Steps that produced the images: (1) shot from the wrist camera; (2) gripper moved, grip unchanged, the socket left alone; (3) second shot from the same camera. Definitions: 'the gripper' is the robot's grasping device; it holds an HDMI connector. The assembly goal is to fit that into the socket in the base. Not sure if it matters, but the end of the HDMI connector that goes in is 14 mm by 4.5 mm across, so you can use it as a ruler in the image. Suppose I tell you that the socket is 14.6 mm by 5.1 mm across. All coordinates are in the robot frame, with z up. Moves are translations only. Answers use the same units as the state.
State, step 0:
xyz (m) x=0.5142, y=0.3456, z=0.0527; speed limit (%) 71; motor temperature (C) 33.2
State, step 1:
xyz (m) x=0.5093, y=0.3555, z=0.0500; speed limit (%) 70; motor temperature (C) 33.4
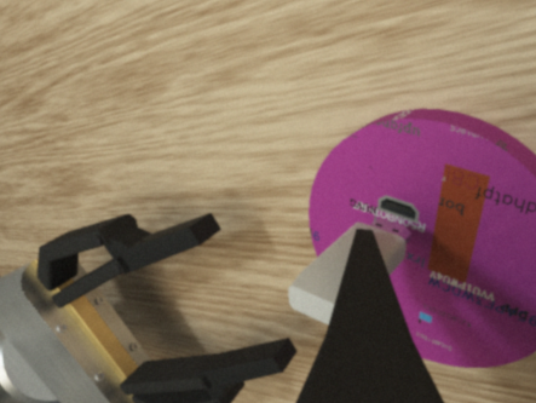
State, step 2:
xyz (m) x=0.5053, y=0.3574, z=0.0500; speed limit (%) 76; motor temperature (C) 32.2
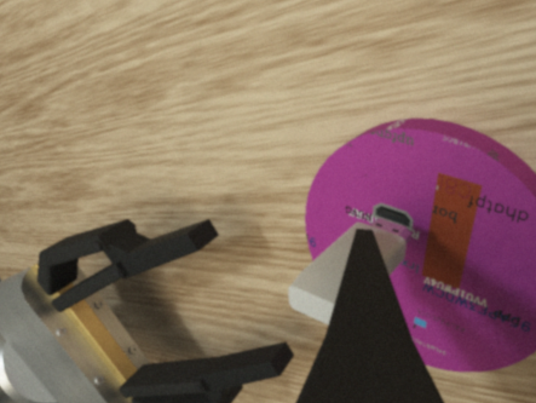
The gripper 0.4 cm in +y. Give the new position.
x=0.5053, y=0.3614, z=0.0500
